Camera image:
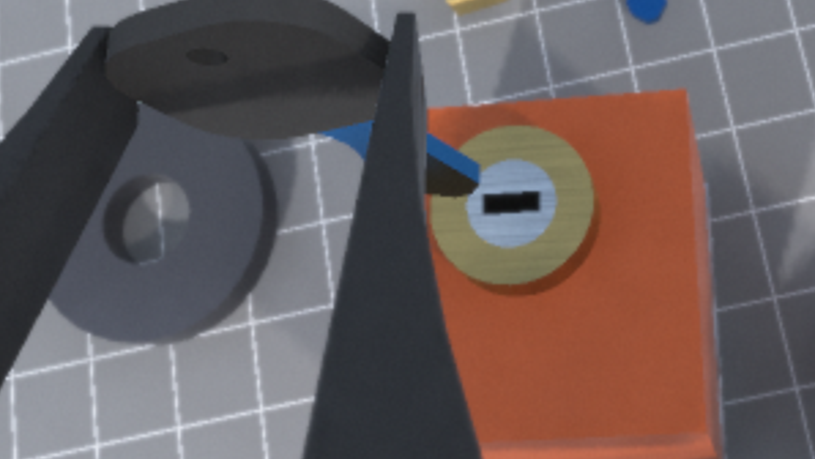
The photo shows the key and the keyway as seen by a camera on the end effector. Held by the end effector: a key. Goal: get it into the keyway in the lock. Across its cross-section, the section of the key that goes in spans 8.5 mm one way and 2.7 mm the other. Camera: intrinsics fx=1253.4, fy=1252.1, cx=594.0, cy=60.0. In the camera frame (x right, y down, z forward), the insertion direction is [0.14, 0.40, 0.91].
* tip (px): (463, 186)
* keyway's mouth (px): (511, 202)
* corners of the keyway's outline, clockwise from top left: (483, 194), (539, 190), (539, 211), (482, 215)
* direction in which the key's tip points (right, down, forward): [0.42, 0.38, 0.82]
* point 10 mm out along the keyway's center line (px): (498, 183)
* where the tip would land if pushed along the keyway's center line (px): (509, 247)
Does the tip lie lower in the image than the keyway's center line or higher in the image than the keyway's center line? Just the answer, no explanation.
lower
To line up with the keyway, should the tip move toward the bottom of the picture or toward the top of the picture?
up
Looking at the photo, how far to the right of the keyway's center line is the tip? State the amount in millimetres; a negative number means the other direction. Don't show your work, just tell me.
0
